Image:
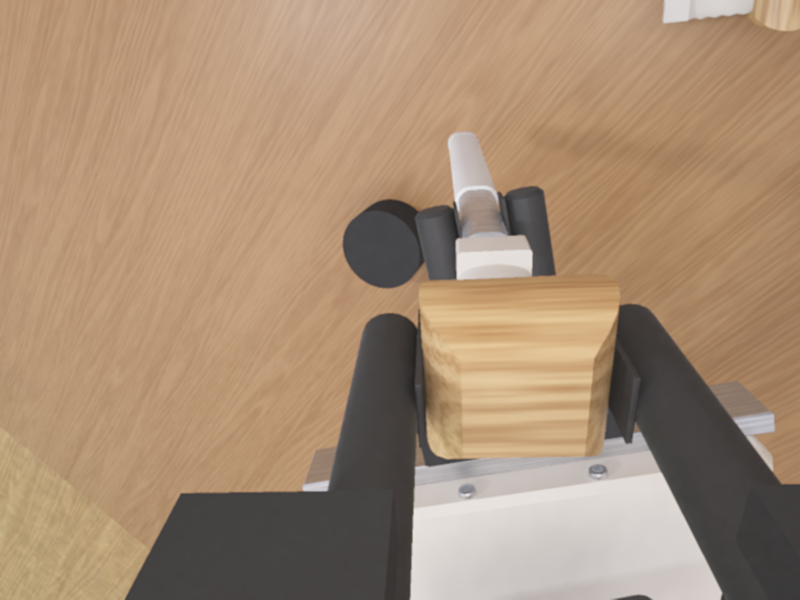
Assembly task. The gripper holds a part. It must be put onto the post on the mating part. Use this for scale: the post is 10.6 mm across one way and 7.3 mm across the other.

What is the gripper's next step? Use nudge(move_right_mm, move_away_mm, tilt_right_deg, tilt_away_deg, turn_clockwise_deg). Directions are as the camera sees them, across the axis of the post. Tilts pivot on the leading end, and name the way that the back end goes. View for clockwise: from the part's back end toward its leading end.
nudge(0.0, 0.1, 0, 0, 0)
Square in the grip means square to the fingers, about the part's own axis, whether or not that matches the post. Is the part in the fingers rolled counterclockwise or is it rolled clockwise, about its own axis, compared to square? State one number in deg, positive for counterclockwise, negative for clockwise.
0
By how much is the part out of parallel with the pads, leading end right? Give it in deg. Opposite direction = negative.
0
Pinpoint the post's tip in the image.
[487, 247]
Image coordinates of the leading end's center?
[490, 261]
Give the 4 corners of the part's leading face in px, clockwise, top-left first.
[455, 238], [526, 234], [524, 284], [457, 286]
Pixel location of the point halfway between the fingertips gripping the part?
[505, 333]
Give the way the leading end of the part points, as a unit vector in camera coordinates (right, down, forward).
[0.05, -0.44, 0.90]
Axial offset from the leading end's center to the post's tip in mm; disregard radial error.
8 mm
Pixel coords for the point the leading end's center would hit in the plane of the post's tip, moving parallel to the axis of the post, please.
[487, 247]
